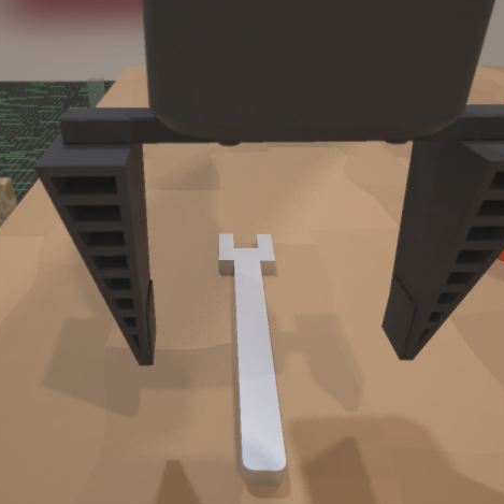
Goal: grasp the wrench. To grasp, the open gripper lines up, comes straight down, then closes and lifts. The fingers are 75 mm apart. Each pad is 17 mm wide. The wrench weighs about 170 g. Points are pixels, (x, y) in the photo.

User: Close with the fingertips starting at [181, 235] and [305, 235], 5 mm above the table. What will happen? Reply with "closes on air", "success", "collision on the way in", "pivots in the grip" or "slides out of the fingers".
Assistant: success
